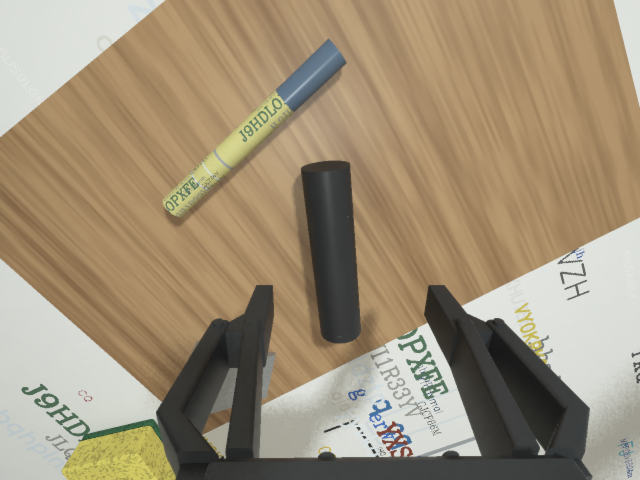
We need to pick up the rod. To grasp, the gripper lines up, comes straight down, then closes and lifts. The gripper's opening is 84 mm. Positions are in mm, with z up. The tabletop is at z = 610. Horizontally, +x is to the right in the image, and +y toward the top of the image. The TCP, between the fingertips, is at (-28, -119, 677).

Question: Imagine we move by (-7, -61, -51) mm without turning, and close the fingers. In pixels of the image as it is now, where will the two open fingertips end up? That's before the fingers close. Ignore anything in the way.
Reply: (275, 331) and (387, 331)

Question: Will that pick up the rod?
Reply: Yes.

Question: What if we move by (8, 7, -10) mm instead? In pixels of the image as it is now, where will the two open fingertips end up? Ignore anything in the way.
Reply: (288, 279) and (436, 280)

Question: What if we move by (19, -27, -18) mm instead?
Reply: (308, 320) and (442, 320)

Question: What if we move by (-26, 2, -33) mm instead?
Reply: (237, 268) and (371, 269)

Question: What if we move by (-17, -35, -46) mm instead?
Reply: (259, 306) and (378, 306)

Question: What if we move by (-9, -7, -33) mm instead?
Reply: (264, 282) and (395, 282)

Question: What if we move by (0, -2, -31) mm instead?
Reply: (278, 275) and (411, 275)

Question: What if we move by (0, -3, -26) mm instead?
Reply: (278, 280) and (413, 280)

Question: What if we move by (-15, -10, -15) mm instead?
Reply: (251, 300) and (391, 300)
